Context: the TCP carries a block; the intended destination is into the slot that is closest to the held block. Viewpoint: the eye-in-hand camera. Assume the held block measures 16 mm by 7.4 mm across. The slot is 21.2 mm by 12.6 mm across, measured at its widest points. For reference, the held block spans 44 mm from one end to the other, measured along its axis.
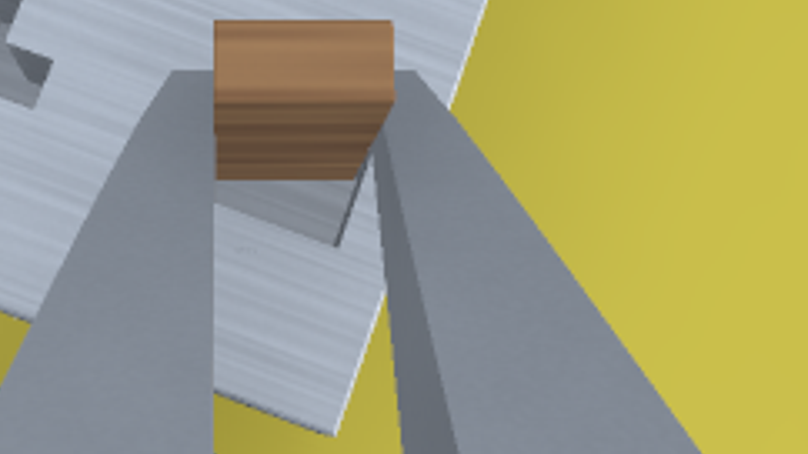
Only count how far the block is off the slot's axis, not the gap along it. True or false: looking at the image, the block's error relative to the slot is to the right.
True
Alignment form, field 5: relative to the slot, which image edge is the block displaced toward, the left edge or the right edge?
Right edge
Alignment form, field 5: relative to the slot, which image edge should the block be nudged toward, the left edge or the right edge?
Left edge
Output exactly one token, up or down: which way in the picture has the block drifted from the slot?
up
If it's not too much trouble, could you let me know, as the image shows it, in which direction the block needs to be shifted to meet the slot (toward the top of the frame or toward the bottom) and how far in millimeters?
Toward the bottom of the frame, 1.6 mm
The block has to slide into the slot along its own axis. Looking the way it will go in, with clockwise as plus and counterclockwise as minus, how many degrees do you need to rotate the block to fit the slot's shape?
+20°
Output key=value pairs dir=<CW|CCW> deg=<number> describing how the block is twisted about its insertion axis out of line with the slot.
dir=CCW deg=20
